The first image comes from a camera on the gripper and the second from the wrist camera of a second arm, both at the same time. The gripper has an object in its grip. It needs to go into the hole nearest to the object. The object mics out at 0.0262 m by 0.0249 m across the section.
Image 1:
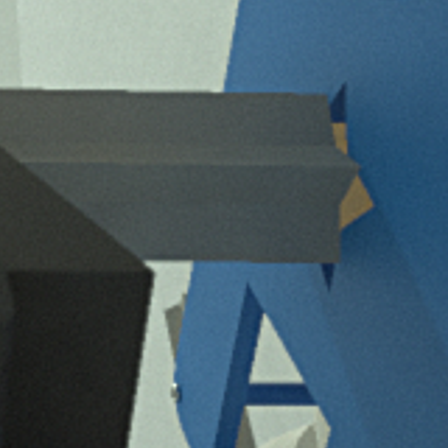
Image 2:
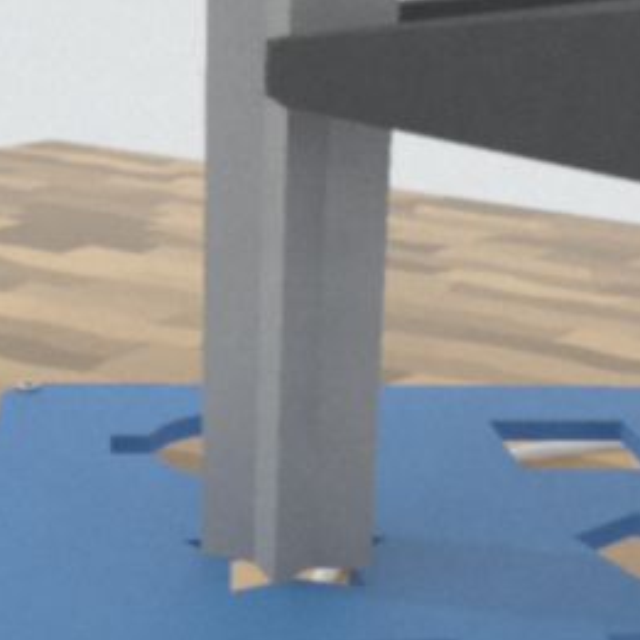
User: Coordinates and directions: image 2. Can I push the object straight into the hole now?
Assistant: Not yet. Roll the object 20 degrees clockwise, as seen from its back end. Then guide it straight in.
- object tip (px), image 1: [321, 181]
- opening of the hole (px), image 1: [322, 182]
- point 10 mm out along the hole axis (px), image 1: [259, 181]
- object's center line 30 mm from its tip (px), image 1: [130, 178]
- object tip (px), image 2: [289, 550]
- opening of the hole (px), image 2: [288, 552]
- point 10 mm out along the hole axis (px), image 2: [291, 492]
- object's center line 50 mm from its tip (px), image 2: [299, 231]
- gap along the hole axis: 0.2 mm
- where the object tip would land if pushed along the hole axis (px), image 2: [289, 551]
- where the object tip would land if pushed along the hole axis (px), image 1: [323, 181]

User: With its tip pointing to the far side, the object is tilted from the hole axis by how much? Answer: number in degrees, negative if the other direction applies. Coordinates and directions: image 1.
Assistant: 0

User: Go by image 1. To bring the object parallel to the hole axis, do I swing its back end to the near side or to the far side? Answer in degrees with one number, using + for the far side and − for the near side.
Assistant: 0
